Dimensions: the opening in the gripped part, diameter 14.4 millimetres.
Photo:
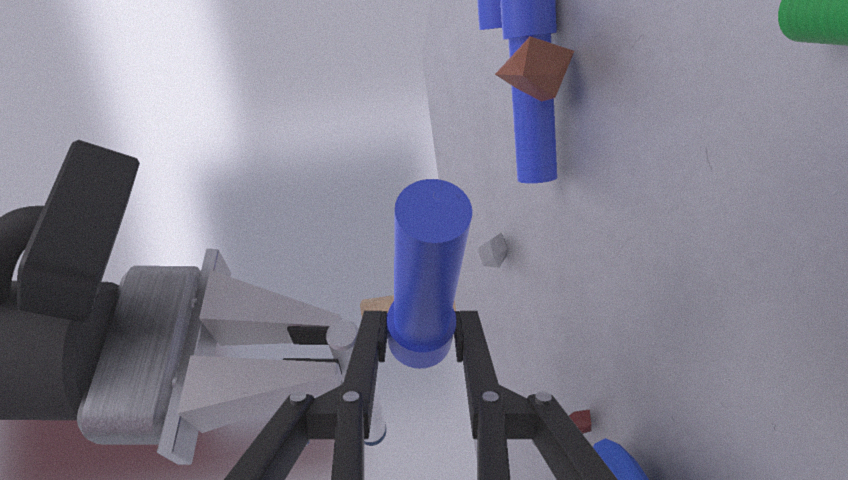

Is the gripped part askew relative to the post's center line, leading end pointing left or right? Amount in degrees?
2 deg left
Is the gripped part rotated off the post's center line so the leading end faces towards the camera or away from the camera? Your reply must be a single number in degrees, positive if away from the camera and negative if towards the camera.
+1
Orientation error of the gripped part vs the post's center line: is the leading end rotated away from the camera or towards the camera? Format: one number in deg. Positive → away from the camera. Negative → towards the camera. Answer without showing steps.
+1
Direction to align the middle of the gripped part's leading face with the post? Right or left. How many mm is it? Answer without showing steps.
29.7 mm left
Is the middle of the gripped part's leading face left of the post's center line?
no
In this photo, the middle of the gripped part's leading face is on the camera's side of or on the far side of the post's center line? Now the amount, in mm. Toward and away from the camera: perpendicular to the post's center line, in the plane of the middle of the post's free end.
9.1 mm to the camera's side
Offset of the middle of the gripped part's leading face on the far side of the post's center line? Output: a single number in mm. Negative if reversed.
-9.1
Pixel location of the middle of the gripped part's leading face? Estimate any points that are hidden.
(419, 337)
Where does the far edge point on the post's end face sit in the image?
(341, 321)
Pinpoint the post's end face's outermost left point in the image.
(329, 335)
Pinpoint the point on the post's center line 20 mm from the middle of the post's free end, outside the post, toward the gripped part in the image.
(336, 312)
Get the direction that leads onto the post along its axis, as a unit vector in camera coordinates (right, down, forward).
[0.00, 0.54, 0.84]
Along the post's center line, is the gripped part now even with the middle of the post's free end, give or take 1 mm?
no
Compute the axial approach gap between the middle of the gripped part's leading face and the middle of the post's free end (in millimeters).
4.4
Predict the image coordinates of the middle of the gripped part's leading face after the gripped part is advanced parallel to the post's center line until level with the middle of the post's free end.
(419, 341)
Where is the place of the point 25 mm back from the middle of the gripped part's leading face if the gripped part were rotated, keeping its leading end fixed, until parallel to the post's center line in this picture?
(419, 310)
